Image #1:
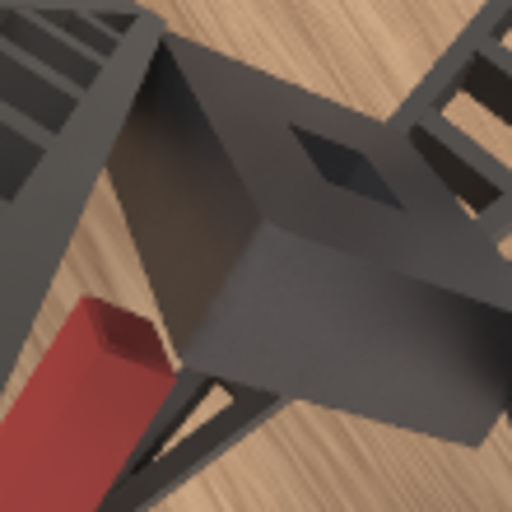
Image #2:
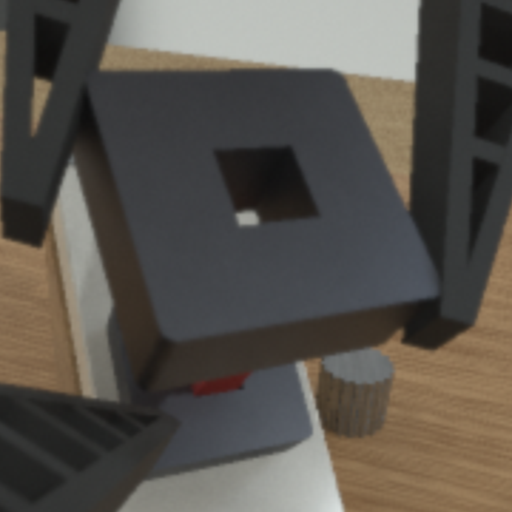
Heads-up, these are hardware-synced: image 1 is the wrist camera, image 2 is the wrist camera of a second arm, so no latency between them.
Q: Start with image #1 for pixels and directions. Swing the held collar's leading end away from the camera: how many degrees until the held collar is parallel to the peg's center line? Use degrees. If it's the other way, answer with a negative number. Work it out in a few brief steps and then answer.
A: If it were straight, the held collar would be seen about 73° from end-on
It's seen about 67° from end-on
Its rear end leans 73 - 67 = 6° nearer to the camera, so its leading end points further from the camera
Answer: -6
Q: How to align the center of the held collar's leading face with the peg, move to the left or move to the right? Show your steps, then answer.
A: Leading end at (273, 282), peg at (131, 330)
Gap along the axis ≈ 12.2 mm
Pushed straight on, it lands at (215, 375)
Its miss has a component of 95.1 px to the right
Scale that way ≈ 9.32 px/mm
Offset = 95.1 / 9.32 = 10.2 mm
Answer: Left
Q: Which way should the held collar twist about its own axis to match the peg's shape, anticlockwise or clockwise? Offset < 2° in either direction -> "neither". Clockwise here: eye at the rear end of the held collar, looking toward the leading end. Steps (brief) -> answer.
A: Across its leading end, its midline runs from (127, 233) to (402, 324)
Matched to the peg, that would run from (125, 227) to (406, 330)
So it's rolled about 3° anticlockwise
Answer: Clockwise
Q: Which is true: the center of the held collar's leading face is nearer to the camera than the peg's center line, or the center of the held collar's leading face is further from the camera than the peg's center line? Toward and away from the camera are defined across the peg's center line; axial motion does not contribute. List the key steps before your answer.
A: Image #1: leading end at (273, 282), peg at (131, 330)
Image #2: leading end at (231, 247), peg at (277, 287)
Let g be the gap along the axis, d the offset away from image #1's camera, and s the offset to the right in image #1
s ≈ 10.2 mm
In image #1 it looks 12.6 mm out along the axis: 0.93 g + 0.38 d - 0.02 s = 12.6
In image #2 it looks 0.4 mm out along the axis: 0.5 g - 0.83 d - 0.24 s = 0.4
Solving: g = 12.2 mm, d = 3.9 mm
Answer: Further
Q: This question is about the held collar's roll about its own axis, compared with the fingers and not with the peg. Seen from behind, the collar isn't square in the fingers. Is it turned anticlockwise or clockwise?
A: anticlockwise
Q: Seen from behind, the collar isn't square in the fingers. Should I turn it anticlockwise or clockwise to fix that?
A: clockwise
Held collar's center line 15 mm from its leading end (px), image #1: (343, 170)
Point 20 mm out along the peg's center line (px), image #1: (229, 175)
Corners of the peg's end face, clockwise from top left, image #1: (91, 294), (153, 320), (173, 368), (107, 341)
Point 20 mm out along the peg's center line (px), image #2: (321, 230)
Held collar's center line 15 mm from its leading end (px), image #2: (265, 185)
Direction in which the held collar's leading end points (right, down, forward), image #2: [-0.32, 0.45, 0.83]
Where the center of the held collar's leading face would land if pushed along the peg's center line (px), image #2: (212, 281)
